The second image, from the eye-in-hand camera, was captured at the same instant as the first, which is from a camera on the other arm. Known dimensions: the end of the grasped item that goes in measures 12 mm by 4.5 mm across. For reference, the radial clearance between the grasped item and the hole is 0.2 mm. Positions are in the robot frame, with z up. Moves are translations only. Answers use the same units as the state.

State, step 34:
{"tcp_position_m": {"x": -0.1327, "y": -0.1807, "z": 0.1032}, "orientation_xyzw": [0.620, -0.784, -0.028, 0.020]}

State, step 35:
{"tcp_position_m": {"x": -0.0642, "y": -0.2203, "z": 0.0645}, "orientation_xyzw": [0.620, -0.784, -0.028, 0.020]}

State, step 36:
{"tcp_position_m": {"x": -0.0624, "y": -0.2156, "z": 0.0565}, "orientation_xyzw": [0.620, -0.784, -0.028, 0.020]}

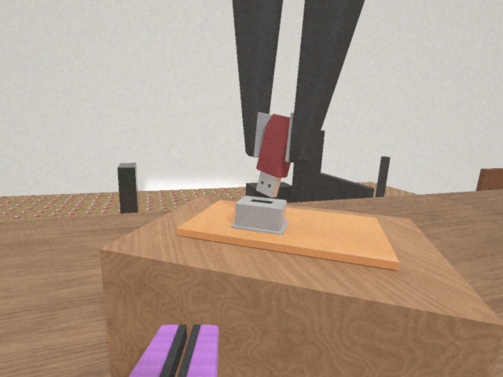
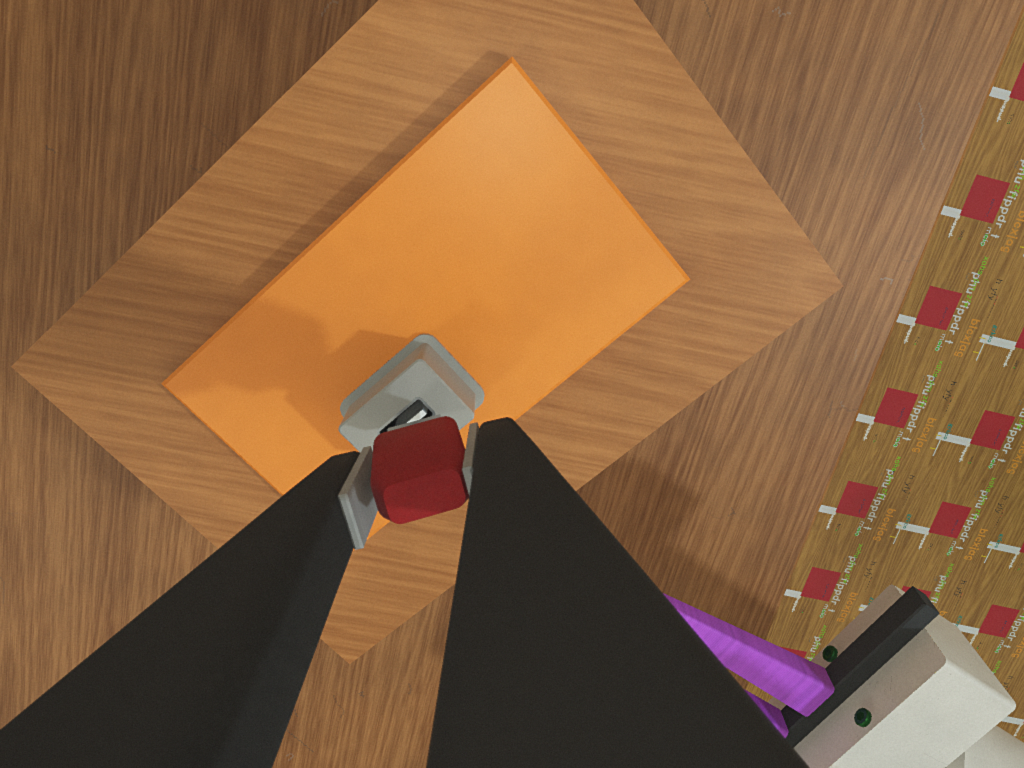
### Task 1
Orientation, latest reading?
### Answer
[0.620, -0.784, -0.028, 0.020]
